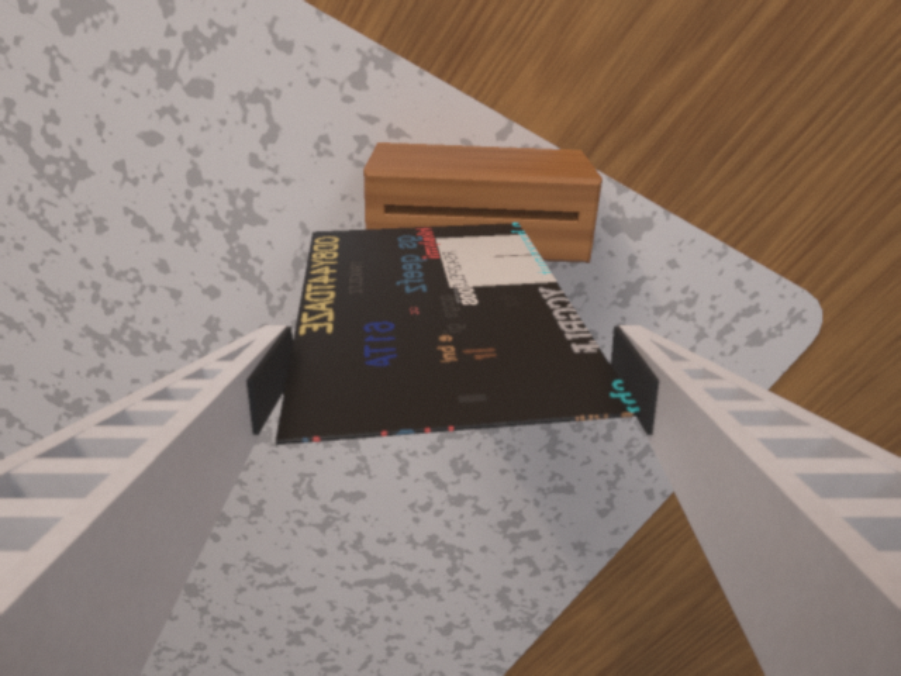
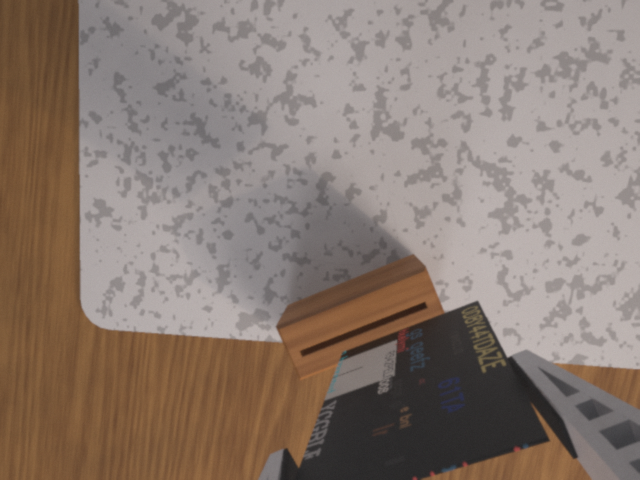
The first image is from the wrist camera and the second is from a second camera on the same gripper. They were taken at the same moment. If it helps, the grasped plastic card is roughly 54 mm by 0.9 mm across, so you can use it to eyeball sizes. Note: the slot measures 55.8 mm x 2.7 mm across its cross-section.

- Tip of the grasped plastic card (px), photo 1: (417, 228)
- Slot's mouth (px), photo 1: (481, 213)
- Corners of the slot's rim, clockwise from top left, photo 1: (384, 205), (579, 212), (578, 221), (384, 214)
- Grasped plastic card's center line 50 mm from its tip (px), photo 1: (437, 315)
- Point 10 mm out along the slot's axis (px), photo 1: (483, 224)
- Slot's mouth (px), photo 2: (362, 329)
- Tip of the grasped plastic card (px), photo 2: (408, 327)
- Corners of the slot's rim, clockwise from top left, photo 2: (299, 351), (425, 301), (427, 307), (302, 356)
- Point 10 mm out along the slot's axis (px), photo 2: (363, 337)
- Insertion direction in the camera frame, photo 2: [0.06, -0.11, 0.99]
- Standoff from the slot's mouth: 0.0169 m
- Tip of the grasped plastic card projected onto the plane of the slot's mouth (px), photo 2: (403, 315)
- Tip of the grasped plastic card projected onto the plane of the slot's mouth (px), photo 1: (420, 208)
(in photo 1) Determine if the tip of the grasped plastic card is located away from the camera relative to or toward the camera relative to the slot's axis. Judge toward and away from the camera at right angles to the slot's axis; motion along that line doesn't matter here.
Toward
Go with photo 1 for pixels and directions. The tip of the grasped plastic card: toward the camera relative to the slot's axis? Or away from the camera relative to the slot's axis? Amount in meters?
Toward, 0.0009 m
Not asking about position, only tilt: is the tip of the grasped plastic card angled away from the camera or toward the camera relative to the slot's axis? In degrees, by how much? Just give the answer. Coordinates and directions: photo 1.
Toward, 0.7°
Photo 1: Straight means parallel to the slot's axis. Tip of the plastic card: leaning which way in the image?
Left
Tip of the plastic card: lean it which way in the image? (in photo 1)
Right
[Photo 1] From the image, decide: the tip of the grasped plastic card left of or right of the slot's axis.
Left
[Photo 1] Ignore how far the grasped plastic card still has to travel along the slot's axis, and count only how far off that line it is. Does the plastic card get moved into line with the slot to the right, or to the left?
right
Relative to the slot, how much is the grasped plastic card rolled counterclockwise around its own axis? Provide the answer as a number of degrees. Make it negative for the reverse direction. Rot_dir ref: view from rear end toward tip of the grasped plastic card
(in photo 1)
2.1
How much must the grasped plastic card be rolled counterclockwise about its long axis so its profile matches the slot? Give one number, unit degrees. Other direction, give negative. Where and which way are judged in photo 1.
-2.1
